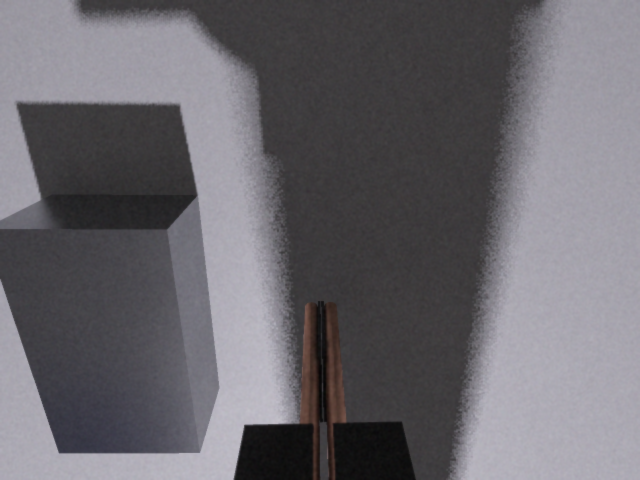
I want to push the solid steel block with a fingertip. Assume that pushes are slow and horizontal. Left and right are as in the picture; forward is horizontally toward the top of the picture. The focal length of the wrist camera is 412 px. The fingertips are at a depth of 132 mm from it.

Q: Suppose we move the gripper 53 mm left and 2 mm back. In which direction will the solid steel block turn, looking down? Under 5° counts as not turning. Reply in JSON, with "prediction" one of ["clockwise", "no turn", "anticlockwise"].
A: {"prediction": "no turn"}

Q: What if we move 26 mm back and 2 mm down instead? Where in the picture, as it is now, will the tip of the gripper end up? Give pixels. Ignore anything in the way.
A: (321, 388)

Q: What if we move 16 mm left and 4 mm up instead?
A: (269, 339)

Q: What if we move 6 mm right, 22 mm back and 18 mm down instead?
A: (336, 350)

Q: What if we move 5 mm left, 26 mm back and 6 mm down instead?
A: (308, 383)

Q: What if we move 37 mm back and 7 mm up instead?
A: (321, 433)

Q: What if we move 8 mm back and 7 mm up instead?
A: (321, 366)
